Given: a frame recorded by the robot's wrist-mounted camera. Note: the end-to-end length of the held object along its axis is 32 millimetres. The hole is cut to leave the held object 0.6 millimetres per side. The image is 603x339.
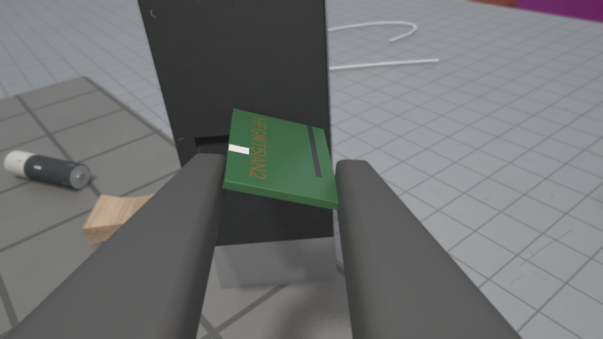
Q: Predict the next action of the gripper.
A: Turn the held object 20° counterclockwise, as seen from its tail end. Move the held object 9.5 mm left and 7.7 mm away from the camera. Then push it straight in.

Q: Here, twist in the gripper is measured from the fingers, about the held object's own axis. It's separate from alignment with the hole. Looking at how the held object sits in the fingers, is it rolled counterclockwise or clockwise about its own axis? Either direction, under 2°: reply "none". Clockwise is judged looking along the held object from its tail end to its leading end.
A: clockwise

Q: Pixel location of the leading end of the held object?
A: (278, 122)

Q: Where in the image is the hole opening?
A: (241, 139)

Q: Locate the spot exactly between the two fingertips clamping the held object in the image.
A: (281, 172)

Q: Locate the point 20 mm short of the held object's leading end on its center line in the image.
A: (281, 163)

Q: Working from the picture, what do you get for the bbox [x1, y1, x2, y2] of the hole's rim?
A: [194, 130, 287, 148]

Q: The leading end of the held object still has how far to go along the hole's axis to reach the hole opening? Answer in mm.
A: 3.0 mm

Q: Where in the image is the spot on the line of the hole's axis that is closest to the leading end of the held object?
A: (240, 144)

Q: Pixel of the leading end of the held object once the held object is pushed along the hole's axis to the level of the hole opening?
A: (278, 117)
